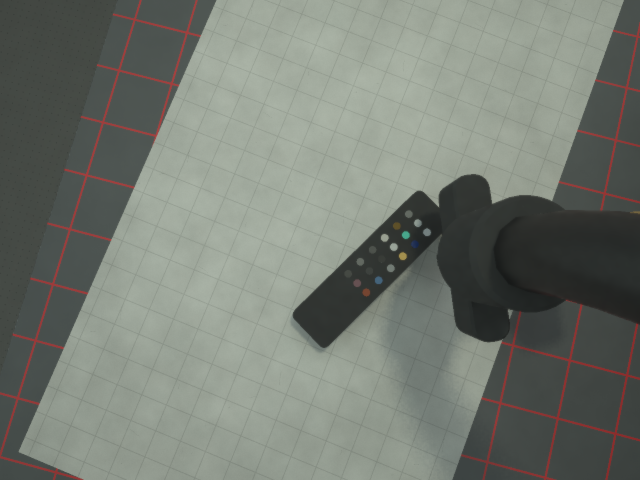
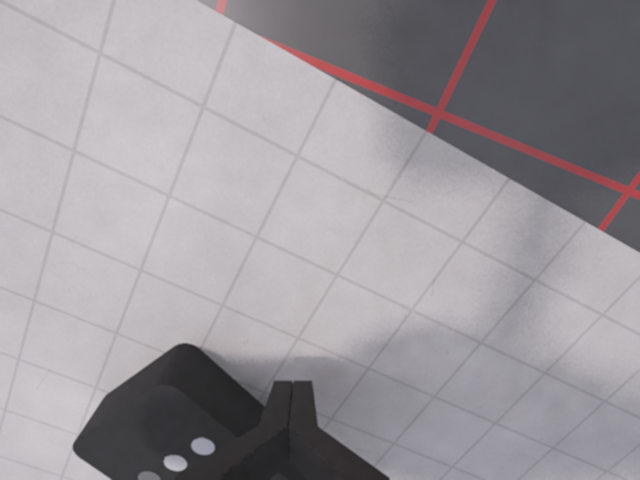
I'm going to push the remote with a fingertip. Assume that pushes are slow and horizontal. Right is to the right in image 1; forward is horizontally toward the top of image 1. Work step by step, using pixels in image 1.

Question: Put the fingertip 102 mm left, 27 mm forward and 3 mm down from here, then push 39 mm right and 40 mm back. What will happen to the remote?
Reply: Center of mass: (371, 268)
Path: (335, 231) to (377, 274)
The line of the push goes through the center of mass.
That leaves almost no lever to turn it.
Answer: It slides along with almost no turn.
